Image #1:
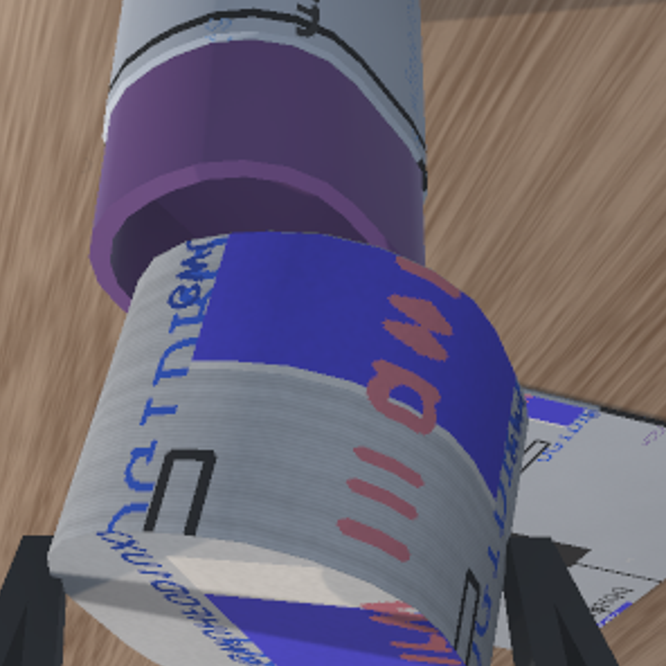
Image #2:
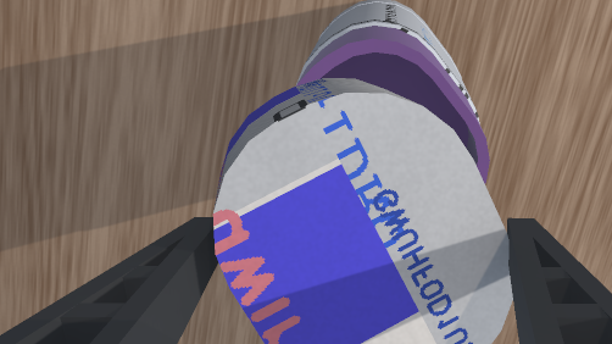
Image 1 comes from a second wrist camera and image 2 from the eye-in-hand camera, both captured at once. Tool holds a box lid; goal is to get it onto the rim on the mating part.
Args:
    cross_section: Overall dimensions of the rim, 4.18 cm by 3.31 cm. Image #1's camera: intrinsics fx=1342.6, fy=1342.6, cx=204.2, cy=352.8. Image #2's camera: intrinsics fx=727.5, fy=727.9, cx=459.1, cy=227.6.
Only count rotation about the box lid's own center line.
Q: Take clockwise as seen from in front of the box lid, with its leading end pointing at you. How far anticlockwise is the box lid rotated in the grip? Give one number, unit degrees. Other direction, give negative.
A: -25
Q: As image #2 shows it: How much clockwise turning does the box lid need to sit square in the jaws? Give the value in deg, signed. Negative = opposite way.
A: 25
